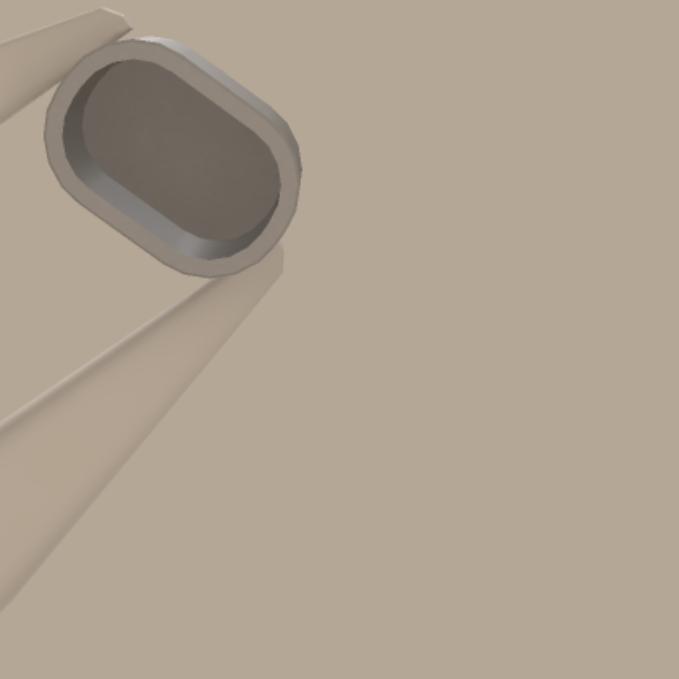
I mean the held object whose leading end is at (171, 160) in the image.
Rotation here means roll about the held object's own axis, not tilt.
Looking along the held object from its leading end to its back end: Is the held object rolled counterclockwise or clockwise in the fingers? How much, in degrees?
Counterclockwise, 20°
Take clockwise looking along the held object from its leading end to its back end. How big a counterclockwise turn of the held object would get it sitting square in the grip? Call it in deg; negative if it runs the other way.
-20
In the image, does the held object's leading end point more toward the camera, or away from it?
Toward
